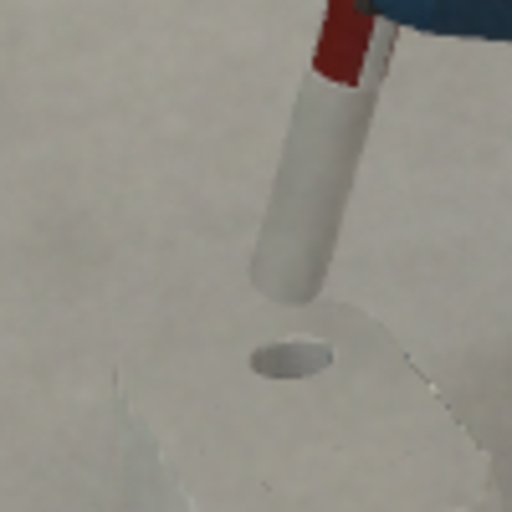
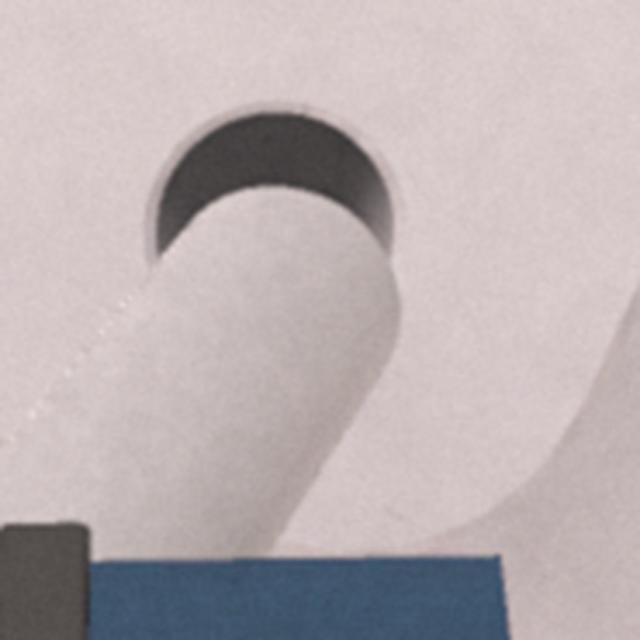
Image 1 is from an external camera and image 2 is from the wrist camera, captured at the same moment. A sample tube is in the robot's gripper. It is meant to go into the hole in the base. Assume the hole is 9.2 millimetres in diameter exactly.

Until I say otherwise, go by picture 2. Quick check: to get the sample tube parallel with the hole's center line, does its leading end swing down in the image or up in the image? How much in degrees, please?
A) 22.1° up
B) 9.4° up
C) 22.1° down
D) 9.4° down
D
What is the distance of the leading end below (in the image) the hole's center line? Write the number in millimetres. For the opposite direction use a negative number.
0
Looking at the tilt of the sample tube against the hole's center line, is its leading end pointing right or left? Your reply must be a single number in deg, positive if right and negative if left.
17.5
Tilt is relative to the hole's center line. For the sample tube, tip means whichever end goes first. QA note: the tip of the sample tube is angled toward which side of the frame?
Right
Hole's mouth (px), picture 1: [292, 357]
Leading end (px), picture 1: [284, 284]
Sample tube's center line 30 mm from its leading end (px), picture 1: [347, 61]
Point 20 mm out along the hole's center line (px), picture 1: [275, 199]
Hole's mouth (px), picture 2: [275, 233]
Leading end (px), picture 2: [290, 292]
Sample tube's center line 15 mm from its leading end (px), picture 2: [162, 470]
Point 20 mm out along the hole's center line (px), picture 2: [295, 364]
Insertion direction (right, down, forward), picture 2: [0.01, -0.37, 0.93]
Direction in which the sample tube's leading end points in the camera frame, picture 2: [0.31, -0.50, 0.81]
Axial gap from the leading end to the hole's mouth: 9 mm
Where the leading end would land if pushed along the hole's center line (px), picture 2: [281, 238]
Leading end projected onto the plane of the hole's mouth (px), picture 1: [292, 355]
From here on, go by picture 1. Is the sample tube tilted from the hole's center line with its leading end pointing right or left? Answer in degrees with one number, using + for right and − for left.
-18.1
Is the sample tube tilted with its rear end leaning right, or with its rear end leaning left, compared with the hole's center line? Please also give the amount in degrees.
Right, 18.1°
